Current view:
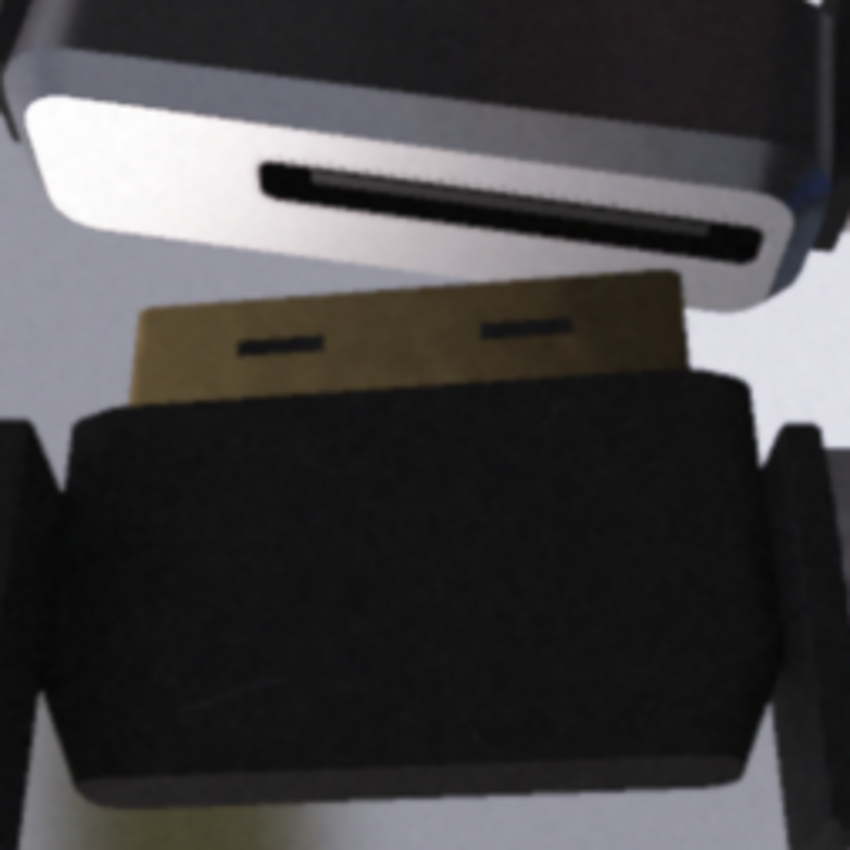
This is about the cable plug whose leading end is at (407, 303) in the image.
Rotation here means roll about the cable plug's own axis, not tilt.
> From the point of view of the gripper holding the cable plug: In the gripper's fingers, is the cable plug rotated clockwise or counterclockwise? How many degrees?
Counterclockwise, 8 degrees
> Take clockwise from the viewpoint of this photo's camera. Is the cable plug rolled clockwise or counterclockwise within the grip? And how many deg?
Counterclockwise, 8 degrees
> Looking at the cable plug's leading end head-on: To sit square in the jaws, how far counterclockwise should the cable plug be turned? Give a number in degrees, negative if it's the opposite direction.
8
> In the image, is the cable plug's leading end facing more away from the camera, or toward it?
Away
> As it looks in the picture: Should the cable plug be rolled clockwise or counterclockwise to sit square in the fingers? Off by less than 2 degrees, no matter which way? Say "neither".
Clockwise
